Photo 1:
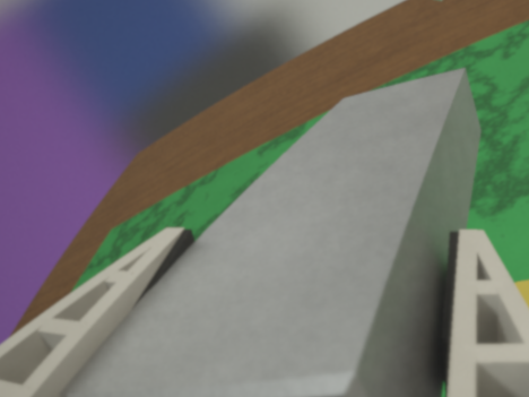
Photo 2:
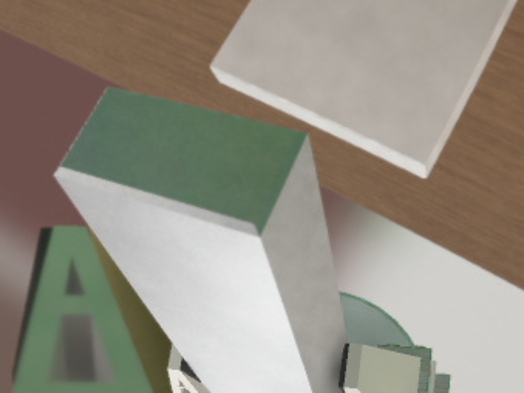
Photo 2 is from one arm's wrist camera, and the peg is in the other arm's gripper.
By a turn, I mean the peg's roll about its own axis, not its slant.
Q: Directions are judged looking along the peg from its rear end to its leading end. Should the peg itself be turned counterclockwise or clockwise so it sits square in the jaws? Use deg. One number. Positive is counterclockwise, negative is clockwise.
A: -14
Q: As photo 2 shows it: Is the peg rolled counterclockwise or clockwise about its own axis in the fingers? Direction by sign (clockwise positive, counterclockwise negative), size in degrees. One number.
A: 14
